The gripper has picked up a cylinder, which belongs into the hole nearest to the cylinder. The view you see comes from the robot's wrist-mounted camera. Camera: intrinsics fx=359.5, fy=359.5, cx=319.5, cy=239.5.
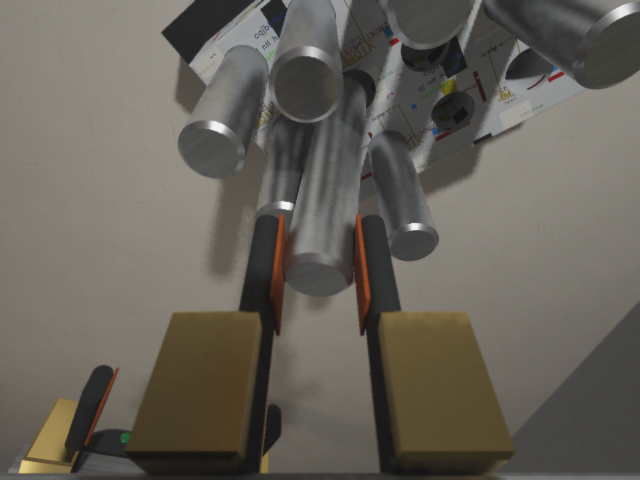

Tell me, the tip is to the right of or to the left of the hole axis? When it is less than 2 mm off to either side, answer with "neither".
Left
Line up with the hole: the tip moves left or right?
Right
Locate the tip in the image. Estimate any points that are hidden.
[344, 97]
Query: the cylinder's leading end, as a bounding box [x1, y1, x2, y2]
[325, 79, 362, 114]
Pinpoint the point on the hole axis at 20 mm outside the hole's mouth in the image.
[356, 111]
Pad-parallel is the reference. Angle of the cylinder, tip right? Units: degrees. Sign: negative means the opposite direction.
+7
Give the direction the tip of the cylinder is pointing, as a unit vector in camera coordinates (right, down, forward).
[0.12, -0.75, 0.64]
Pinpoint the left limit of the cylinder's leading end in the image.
[326, 99]
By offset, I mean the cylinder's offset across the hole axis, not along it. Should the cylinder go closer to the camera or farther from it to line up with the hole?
Farther
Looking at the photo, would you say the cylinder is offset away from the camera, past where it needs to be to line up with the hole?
No
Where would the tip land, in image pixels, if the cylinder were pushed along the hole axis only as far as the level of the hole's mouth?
[343, 92]
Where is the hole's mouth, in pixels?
[353, 92]
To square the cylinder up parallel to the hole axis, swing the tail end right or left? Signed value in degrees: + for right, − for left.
+8
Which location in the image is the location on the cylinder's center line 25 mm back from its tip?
[339, 128]
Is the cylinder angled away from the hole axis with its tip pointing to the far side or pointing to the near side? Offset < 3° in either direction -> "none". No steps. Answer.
Near side
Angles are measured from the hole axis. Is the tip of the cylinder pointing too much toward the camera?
Yes
